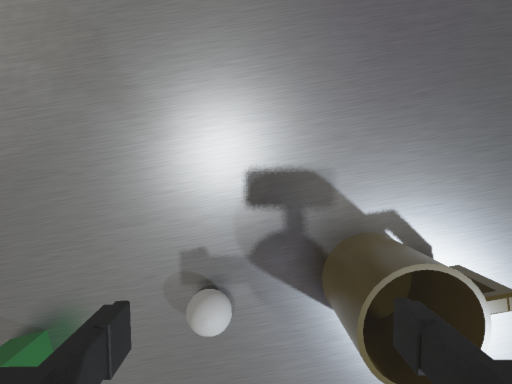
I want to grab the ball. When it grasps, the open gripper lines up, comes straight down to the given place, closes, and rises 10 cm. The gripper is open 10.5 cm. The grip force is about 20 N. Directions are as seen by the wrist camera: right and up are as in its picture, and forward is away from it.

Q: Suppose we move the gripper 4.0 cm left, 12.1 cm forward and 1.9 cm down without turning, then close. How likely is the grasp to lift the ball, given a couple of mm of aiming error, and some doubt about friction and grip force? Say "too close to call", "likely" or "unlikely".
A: unlikely

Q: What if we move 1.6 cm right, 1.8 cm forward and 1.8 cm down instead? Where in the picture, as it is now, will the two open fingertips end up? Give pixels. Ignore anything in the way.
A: (180, 348) and (410, 345)

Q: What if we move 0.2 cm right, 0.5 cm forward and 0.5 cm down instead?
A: (140, 331) and (392, 327)
